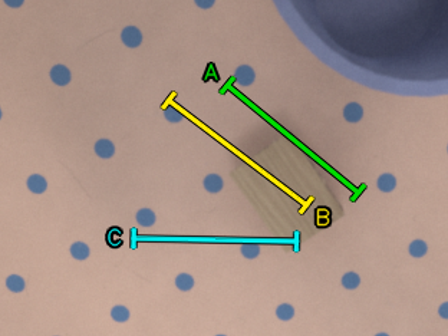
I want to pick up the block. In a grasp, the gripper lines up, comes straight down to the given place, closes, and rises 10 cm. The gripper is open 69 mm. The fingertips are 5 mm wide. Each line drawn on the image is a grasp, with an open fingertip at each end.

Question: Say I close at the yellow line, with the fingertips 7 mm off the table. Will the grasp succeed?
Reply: No.
